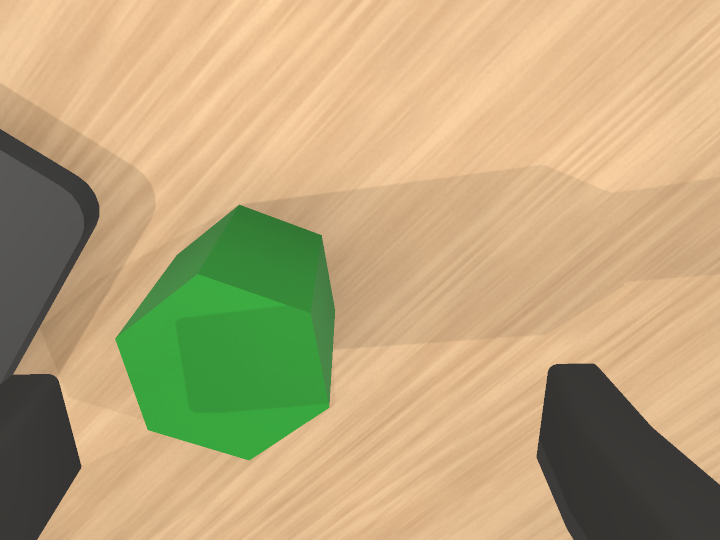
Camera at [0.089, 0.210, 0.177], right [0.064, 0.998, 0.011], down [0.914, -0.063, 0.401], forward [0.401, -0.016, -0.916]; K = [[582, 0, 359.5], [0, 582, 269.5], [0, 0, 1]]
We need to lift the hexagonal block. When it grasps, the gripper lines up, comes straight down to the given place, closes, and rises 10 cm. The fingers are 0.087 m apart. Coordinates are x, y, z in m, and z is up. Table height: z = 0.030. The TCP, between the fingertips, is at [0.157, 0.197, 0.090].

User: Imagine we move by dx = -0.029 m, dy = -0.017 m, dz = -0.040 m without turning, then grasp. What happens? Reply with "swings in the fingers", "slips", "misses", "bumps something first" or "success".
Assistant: slips
